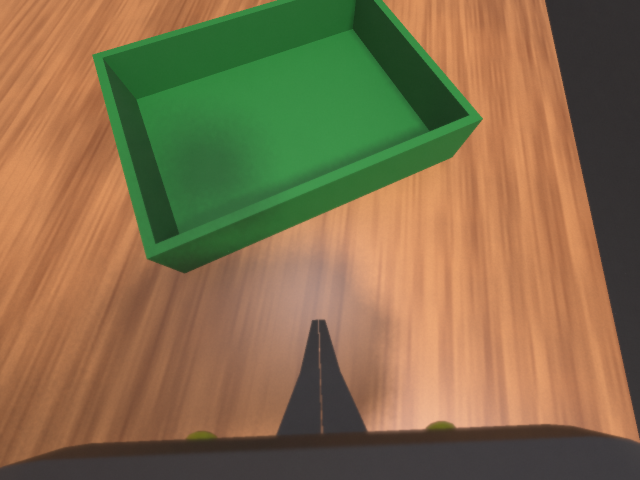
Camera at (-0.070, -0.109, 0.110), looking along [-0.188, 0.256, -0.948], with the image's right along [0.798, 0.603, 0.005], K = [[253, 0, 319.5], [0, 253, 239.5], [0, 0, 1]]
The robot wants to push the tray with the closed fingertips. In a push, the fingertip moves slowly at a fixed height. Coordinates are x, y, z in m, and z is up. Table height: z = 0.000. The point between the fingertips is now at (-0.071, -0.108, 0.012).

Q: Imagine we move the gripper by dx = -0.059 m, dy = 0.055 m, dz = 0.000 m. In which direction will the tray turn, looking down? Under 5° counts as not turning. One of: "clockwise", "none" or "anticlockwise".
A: none

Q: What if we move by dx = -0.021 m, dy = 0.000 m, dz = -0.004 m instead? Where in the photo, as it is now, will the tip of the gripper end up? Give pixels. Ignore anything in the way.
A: (276, 289)
